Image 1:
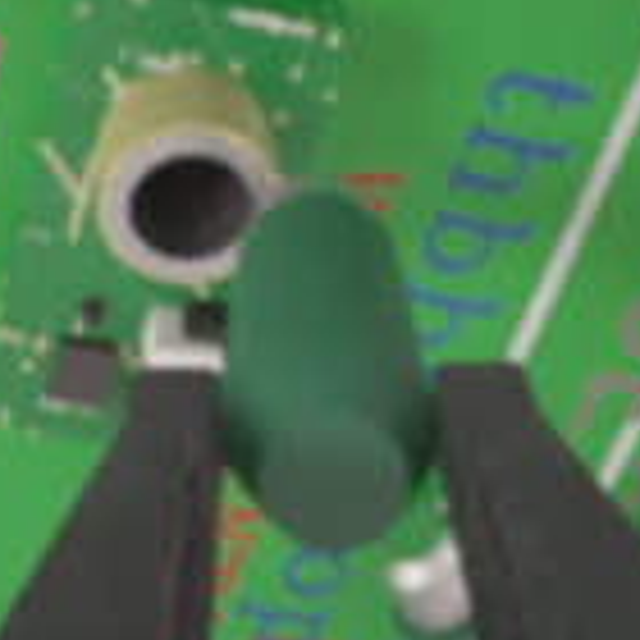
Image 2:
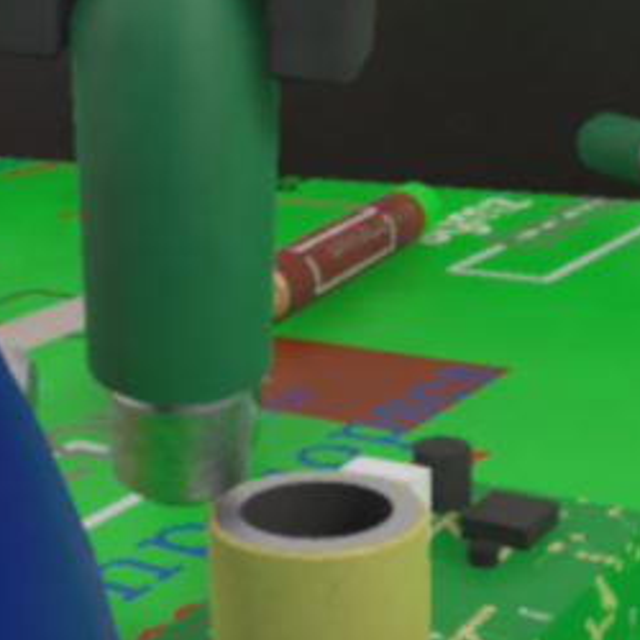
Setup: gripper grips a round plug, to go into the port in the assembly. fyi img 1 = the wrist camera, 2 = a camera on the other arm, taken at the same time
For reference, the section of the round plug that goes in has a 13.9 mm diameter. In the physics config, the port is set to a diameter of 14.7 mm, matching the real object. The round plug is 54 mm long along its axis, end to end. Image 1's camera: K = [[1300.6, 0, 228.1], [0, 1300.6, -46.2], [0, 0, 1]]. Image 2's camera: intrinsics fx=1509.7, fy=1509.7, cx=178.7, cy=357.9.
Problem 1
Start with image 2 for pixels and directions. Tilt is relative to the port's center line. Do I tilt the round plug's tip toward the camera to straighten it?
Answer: Yes.

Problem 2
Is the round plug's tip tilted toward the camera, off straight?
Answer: No.

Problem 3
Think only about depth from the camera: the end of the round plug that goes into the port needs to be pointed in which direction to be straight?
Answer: Toward the camera

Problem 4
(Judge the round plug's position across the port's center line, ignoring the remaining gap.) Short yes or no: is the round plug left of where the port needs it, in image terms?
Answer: Yes

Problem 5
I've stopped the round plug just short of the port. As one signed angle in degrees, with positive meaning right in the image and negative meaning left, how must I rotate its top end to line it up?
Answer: -2.9°

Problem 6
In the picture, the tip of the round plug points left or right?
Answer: left

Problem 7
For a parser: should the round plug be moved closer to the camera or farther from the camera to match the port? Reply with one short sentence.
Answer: It should be moved closer to the camera.

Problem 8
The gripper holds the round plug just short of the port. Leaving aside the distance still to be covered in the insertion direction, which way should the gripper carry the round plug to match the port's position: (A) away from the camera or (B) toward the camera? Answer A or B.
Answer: B

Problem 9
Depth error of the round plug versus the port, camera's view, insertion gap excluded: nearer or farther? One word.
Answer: farther
